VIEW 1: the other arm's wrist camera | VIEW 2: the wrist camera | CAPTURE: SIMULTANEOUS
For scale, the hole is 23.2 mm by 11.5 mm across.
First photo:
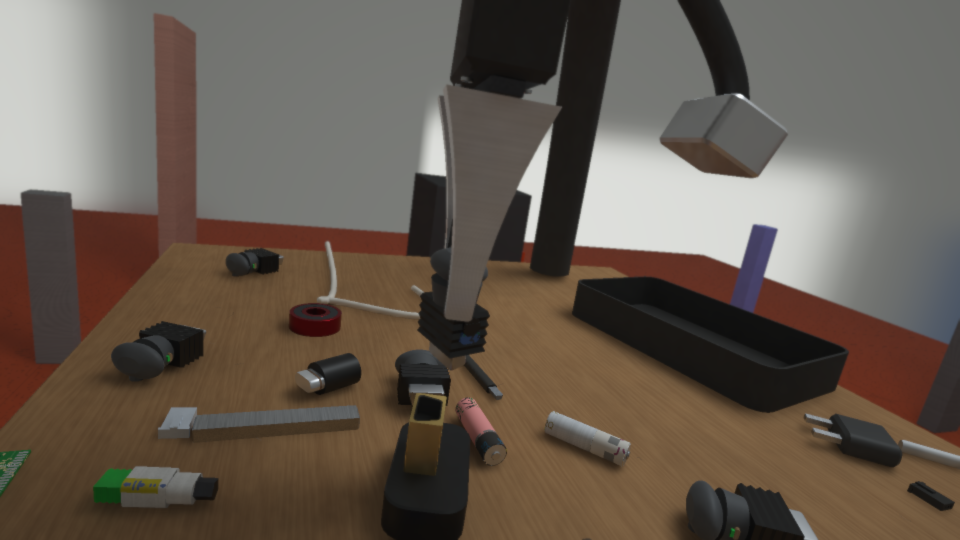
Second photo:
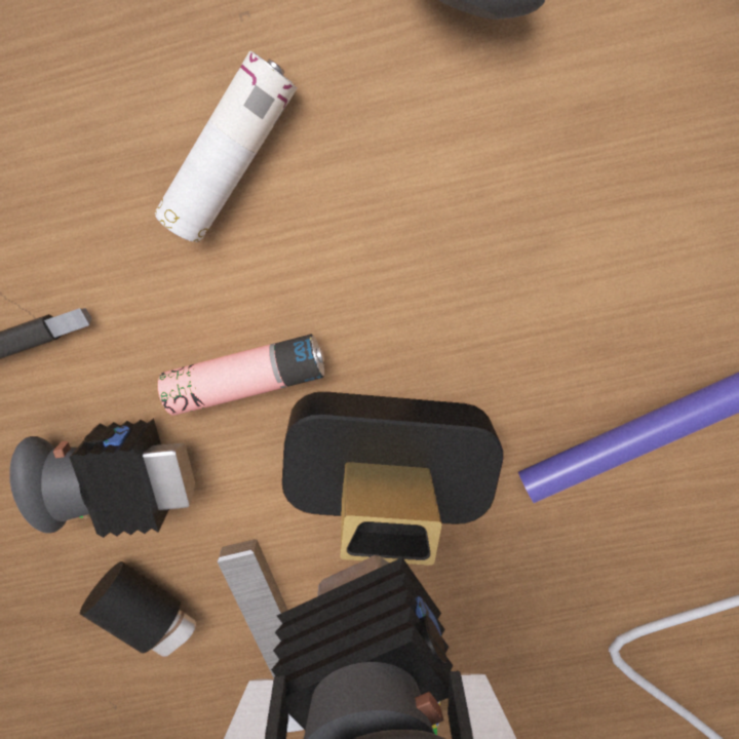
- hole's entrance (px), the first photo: (428, 408)
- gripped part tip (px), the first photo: (447, 359)
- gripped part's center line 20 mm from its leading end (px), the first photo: (452, 321)
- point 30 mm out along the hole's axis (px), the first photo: (436, 351)
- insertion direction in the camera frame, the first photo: [-0.14, 0.96, 0.26]
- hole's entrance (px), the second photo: (390, 540)
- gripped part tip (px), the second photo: (357, 580)
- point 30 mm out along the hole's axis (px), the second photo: (397, 626)
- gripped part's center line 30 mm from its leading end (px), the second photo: (365, 696)
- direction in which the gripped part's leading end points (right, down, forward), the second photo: [-0.07, -0.42, 0.90]
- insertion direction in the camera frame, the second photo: [-0.03, -0.40, 0.92]
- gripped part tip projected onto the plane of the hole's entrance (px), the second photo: (357, 521)
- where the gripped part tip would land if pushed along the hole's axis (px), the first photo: (442, 399)

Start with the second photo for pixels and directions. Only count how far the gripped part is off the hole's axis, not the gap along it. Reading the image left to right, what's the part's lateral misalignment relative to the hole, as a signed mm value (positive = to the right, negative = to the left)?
-9 mm

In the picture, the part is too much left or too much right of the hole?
Too much left

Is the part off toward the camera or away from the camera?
toward the camera

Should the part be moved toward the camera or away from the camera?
away from the camera

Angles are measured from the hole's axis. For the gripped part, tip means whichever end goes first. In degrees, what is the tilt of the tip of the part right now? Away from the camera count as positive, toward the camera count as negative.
-2°

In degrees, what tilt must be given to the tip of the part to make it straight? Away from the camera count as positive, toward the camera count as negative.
+2°

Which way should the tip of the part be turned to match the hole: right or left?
Right

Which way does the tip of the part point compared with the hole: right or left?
Left

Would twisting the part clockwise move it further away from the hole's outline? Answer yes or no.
No

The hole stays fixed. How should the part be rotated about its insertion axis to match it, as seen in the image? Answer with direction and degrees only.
clockwise 35 degrees

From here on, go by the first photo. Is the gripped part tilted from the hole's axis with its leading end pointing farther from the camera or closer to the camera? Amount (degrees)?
farther, 3°

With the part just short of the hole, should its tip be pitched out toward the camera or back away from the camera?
Out toward the camera

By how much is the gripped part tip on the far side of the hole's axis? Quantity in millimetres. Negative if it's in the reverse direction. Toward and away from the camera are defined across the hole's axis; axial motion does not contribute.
+10

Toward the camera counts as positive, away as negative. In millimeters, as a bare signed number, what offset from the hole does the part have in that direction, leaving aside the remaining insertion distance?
-10
